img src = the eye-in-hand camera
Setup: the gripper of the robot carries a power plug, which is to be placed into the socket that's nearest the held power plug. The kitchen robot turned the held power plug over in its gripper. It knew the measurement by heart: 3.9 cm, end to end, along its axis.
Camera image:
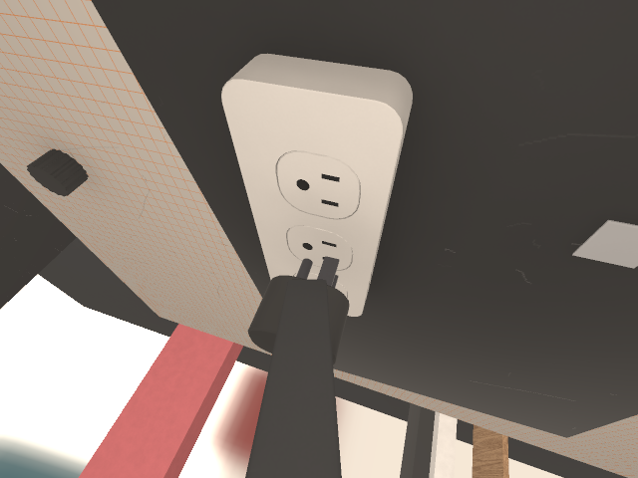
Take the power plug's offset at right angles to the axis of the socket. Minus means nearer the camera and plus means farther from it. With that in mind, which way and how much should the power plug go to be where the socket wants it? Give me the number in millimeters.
+7.7 mm
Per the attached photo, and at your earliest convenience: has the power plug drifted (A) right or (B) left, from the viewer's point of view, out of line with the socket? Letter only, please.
A
